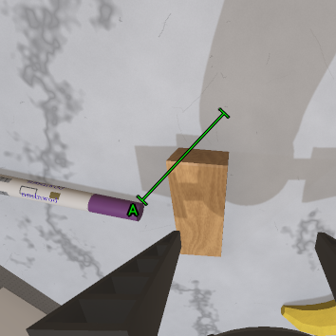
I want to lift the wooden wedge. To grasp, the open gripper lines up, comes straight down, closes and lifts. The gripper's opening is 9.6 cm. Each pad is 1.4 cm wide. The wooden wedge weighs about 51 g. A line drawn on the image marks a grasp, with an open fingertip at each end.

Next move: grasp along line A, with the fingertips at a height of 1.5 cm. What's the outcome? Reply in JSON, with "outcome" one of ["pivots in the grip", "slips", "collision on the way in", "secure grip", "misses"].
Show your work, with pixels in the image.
Open fingertips: (142, 200) and (224, 113)
Way in: clear.
The fingers overlap it by 2.1 cm from their tips.
They meet a corner or a slope.
That's too steep for friction to hold.
Answer: {"outcome": "slips"}
